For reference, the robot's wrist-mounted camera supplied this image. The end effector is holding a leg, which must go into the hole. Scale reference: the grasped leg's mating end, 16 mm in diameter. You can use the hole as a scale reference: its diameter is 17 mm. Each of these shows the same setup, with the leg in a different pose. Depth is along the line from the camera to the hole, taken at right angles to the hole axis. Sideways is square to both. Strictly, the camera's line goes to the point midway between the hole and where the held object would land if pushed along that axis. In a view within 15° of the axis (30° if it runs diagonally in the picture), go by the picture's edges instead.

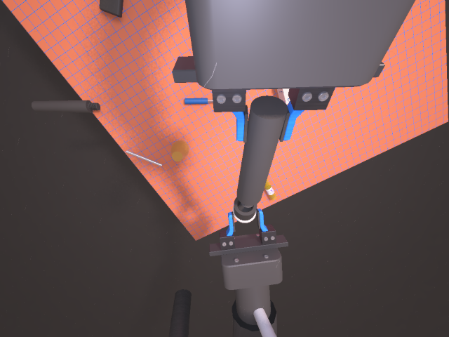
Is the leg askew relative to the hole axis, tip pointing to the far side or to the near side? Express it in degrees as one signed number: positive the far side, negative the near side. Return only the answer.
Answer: -3
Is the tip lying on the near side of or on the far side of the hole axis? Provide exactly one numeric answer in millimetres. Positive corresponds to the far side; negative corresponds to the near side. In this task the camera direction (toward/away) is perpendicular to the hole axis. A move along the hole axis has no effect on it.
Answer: 2.1
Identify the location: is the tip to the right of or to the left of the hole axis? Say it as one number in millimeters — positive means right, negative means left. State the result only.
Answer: 1.7
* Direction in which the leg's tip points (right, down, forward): [0.00, 0.56, 0.83]

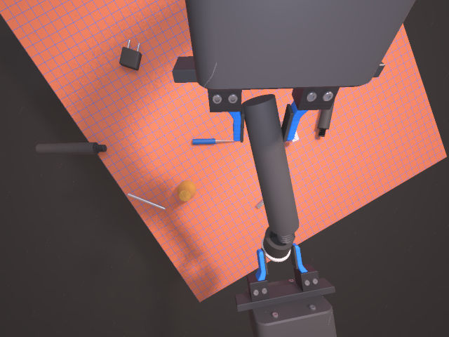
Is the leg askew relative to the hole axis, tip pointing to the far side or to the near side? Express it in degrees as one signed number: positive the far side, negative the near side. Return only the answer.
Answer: -4
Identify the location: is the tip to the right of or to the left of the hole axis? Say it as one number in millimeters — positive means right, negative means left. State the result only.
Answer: 6.0
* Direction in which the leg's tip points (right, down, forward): [0.29, 0.83, 0.48]

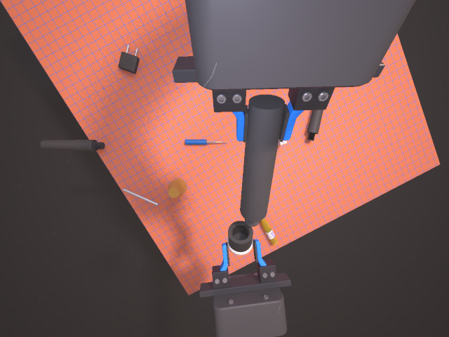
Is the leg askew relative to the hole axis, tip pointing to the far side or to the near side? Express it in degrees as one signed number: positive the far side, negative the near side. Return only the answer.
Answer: 0
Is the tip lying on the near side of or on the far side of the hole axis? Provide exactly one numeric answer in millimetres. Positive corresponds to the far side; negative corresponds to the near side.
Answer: 9.4
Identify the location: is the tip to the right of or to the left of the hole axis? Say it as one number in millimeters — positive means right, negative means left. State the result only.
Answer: 10.8
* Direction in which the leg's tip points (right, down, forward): [0.03, 0.73, 0.68]
